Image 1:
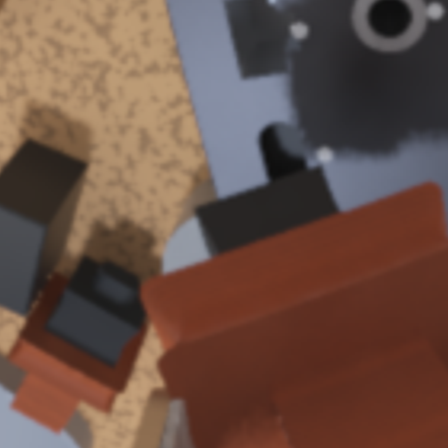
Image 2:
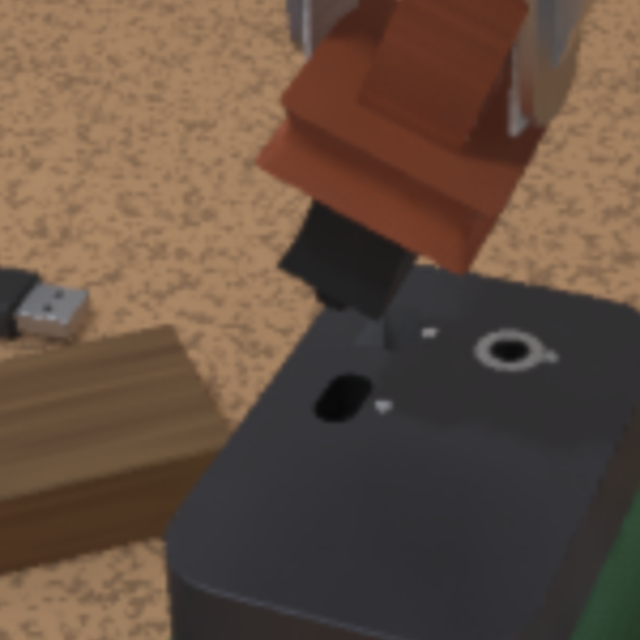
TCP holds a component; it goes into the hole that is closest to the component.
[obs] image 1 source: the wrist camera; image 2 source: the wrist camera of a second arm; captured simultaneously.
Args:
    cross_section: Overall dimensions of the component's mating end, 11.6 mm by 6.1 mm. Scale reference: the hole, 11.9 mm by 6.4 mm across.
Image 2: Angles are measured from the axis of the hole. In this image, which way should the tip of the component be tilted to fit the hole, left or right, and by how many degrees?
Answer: Right, 19 degrees

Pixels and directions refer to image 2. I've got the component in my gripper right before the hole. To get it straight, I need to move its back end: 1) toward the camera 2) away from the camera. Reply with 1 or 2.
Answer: 2

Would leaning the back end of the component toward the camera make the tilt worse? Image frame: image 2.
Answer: Yes

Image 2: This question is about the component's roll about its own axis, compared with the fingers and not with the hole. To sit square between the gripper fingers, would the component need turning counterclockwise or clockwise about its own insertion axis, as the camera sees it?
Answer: Clockwise
